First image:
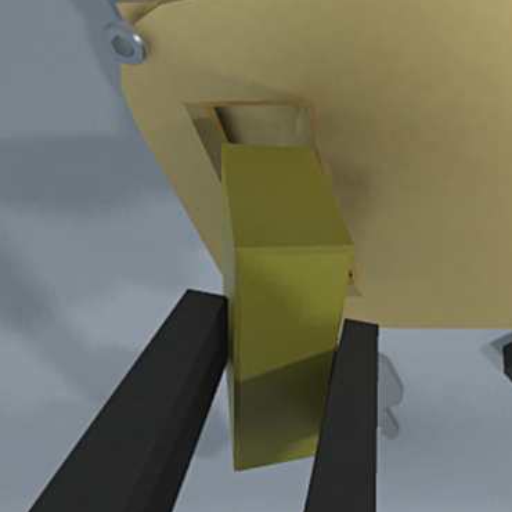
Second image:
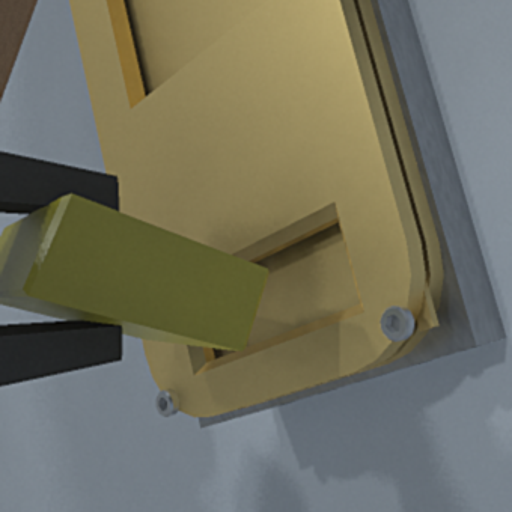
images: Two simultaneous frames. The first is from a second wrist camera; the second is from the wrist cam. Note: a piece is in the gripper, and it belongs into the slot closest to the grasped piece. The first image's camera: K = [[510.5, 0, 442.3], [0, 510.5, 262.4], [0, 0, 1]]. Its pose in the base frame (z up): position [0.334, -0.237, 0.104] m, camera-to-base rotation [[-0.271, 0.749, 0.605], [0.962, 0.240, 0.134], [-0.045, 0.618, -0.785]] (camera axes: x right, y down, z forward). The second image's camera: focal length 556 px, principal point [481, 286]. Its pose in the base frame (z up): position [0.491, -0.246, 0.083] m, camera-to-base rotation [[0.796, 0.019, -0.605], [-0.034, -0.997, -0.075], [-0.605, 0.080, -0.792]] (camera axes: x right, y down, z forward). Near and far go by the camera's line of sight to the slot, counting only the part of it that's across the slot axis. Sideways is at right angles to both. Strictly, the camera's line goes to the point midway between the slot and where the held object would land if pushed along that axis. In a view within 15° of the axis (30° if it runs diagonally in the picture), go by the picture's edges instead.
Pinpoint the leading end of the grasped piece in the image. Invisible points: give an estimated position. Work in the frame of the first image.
[263, 255]
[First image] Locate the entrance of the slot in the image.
[289, 217]
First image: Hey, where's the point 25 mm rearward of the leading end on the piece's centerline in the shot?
[284, 363]
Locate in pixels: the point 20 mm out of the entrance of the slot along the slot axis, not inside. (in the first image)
[259, 302]
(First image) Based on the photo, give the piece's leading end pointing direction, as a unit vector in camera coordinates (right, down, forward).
[-0.37, -0.59, 0.72]
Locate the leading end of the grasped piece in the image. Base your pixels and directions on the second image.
[203, 309]
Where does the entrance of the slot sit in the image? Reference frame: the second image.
[258, 296]
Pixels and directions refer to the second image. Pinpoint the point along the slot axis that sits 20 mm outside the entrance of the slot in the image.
[154, 302]
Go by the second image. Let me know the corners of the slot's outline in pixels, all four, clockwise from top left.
[180, 290], [329, 216], [352, 304], [197, 364]
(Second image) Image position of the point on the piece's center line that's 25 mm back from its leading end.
[30, 258]
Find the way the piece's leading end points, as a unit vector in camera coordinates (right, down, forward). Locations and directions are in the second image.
[0.63, 0.32, 0.70]
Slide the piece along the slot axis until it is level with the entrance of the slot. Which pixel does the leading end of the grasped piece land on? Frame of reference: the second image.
[255, 306]
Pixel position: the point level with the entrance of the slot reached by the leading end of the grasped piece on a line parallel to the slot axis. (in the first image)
[279, 211]
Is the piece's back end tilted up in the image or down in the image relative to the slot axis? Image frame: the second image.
up
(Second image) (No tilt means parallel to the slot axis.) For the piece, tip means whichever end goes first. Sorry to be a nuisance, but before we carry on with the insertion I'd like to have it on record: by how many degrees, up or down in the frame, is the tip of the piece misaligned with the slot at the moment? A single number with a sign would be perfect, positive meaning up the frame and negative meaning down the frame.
-21°
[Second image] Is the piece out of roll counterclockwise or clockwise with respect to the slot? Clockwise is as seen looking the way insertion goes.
clockwise
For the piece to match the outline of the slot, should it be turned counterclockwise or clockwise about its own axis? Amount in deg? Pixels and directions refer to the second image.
counterclockwise, 18°
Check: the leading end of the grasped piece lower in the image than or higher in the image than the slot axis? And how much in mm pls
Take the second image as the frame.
lower, 1.8 mm
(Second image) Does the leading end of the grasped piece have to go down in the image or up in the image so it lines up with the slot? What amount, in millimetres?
up, 1.8 mm
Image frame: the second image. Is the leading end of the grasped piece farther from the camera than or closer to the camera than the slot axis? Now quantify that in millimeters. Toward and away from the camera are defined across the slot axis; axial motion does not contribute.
farther, 1.0 mm
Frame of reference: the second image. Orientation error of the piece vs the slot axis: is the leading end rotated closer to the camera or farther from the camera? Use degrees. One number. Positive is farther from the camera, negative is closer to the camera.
-13
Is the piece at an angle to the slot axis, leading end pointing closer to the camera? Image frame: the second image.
yes
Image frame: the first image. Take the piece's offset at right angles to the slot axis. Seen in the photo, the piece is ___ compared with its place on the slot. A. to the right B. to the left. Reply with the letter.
B
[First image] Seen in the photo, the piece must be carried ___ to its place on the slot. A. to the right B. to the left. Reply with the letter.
A
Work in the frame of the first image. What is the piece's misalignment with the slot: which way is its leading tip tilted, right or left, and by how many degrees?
Left, 17 degrees
